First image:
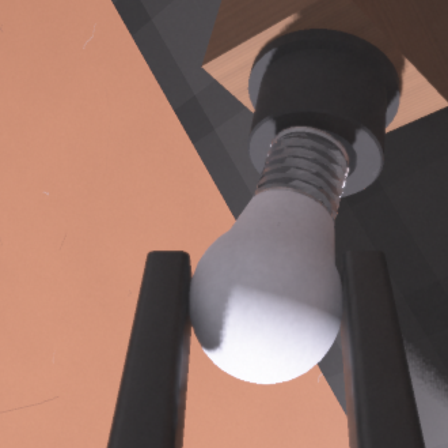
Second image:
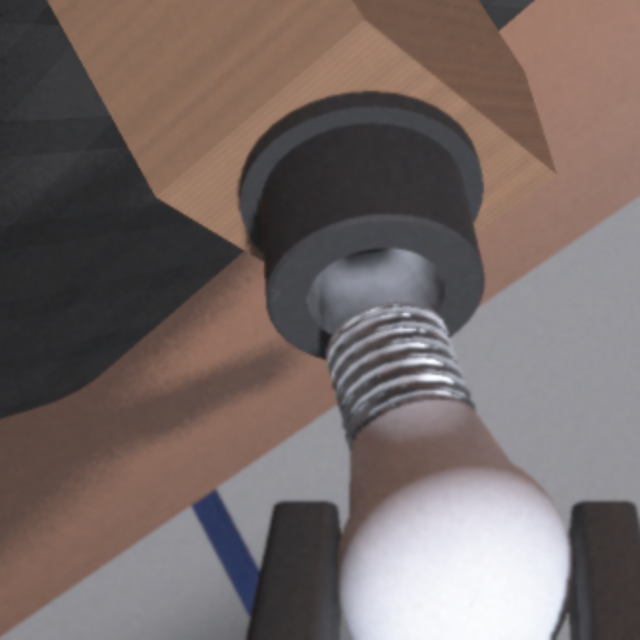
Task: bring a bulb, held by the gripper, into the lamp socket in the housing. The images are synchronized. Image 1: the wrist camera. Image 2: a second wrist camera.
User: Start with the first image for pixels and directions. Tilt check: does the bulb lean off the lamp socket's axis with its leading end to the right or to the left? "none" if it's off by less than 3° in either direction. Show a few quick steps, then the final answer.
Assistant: Leading end at [311, 152]
30 mm back along its center line: [253, 339]
If it were straight, that would be at [283, 345]
The difference has a component of 30.3 px to the left
At about 8.41 px/mm, that's 30.3 / 8.41 = 3.6 mm
Its tail end leans asin(3.6 / 30) = 7° that way, so its leading end points to the right
Final answer: Right

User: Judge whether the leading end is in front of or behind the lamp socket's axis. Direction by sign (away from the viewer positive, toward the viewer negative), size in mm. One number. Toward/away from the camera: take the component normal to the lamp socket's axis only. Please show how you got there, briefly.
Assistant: The first image: leading end at [311, 152], lamp socket at [314, 157]
The second image: leading end at [385, 341], lamp socket at [377, 296]
Let g be the gap along the axis, d the offset away from the first image's camera, and s the offset to the right in the first image
s ≈ -0.6 mm
In the first image it looks -0.6 mm out along the axis: 0.77 g + 0.64 d = -0.6
In the second image it looks 4.3 mm out along the axis: 0.75 g - 0.66 d - 0.07 s = 4.3
Solving: g = 2.4 mm, d = -3.8 mm
Final answer: -3.8

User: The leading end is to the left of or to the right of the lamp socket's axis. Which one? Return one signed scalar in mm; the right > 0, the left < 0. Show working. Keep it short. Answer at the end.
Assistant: Leading end at [311, 152], lamp socket at [314, 157]
Gap along the axis ≈ 2.4 mm
Pushed straight in, it lands at [312, 140]
Its miss has a component of 4.0 px to the left
Scale that way ≈ 6.7 px/mm
Offset = 4.0 / 6.7 = 0.6 mm
Final answer: -0.6
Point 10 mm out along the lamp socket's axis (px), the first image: [307, 211]
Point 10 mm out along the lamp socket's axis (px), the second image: [388, 381]
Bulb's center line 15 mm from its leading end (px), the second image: [425, 472]
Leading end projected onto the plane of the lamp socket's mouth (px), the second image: [382, 322]
